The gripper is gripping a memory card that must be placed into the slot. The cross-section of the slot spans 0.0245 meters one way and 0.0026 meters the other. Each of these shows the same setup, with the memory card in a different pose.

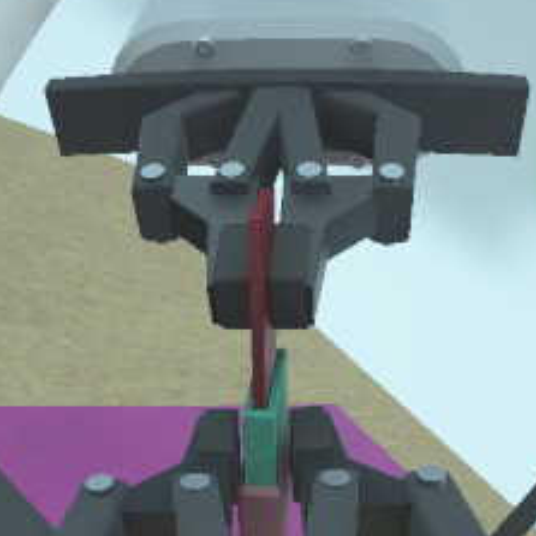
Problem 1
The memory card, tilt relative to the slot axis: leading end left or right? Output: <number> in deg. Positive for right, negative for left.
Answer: 0

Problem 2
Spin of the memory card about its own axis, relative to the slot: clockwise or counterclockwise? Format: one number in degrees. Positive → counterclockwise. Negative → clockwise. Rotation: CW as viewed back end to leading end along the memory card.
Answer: 0

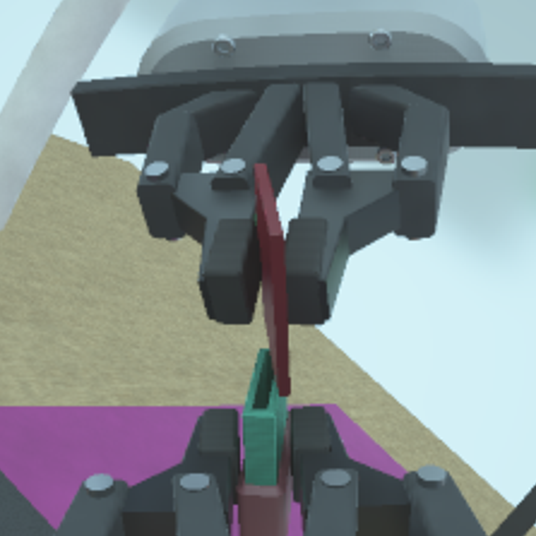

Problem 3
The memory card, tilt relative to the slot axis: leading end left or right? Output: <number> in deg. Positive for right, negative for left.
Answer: 2

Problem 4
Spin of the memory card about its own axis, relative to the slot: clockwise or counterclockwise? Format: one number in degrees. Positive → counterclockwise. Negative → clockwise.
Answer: 11

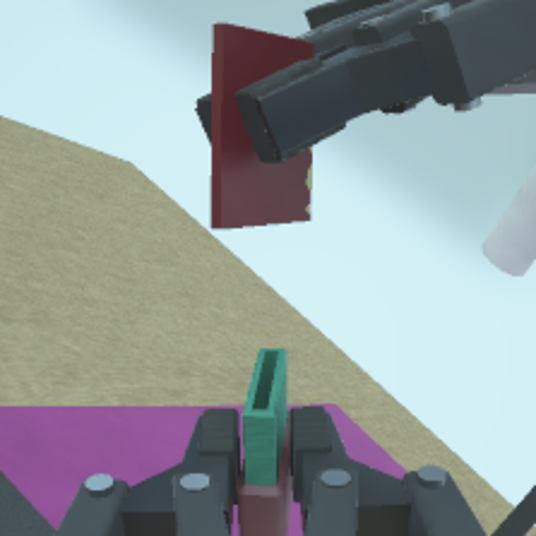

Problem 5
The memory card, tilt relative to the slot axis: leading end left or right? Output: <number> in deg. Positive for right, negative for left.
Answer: -1

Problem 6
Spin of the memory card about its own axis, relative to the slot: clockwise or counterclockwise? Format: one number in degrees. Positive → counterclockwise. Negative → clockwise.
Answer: -33

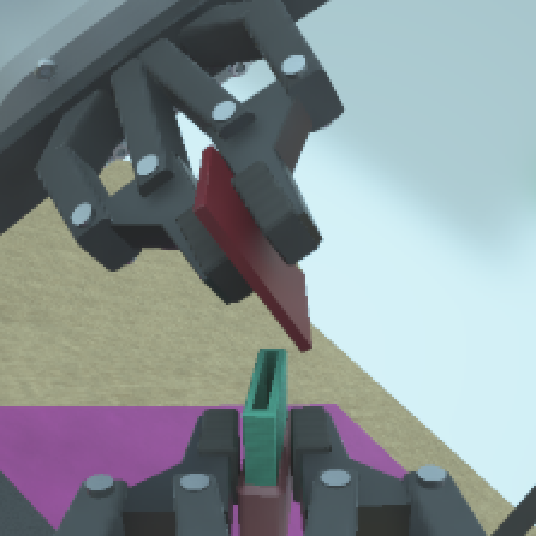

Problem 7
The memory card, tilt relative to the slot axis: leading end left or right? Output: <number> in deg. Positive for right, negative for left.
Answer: 31

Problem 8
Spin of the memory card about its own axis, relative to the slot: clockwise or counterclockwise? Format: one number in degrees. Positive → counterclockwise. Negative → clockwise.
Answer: 2

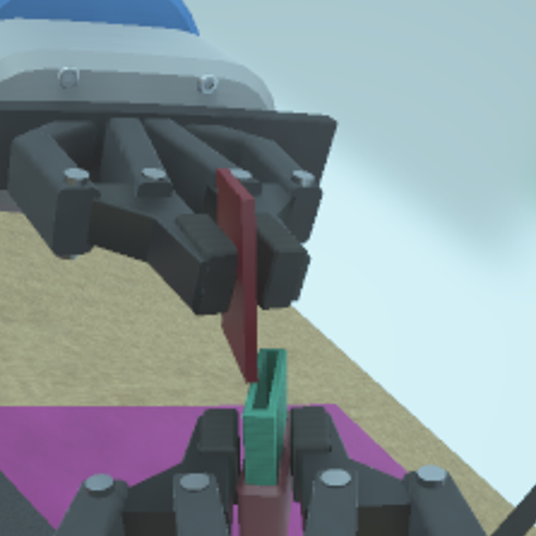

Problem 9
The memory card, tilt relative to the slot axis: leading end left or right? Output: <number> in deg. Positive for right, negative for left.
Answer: 0

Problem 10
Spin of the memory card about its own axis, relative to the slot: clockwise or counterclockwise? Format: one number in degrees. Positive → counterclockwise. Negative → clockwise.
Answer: 18

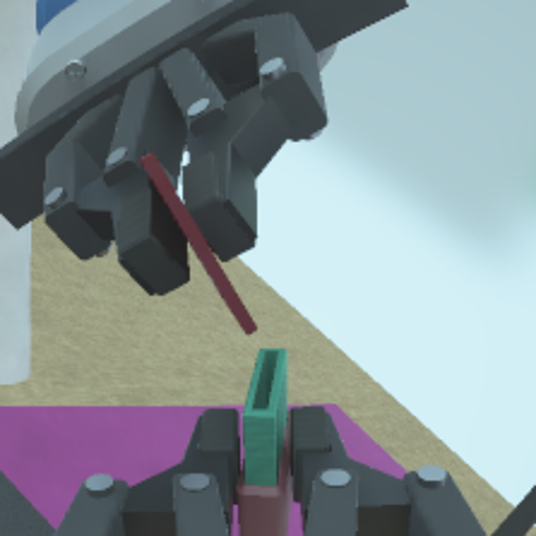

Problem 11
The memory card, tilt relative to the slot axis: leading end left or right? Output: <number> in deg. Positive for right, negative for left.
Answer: 28

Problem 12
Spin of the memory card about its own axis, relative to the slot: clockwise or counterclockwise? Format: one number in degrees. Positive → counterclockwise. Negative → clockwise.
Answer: 18

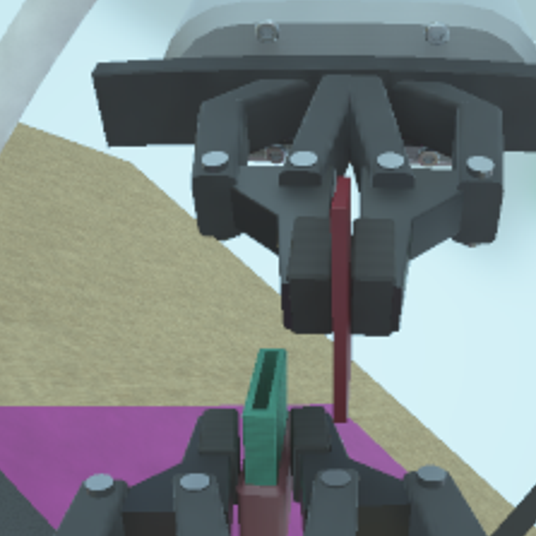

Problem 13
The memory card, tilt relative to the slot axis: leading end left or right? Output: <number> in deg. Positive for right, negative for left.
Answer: 1

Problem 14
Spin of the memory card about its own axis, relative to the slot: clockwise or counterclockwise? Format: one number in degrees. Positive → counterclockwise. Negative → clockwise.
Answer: -2

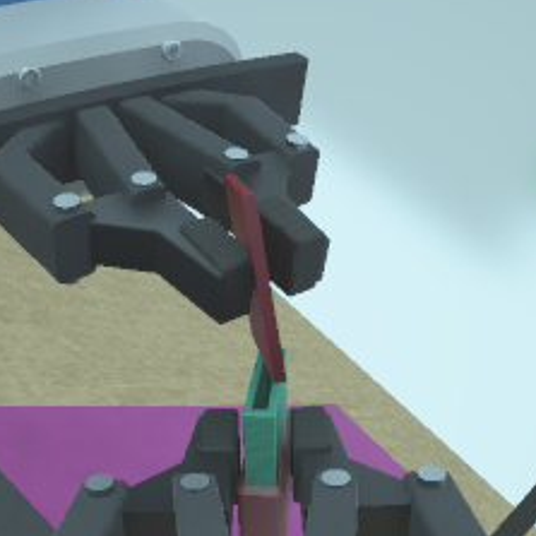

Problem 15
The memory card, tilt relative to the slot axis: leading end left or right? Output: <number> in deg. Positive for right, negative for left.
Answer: 8

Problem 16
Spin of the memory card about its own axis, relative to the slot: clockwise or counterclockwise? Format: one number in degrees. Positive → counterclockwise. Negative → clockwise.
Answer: 16
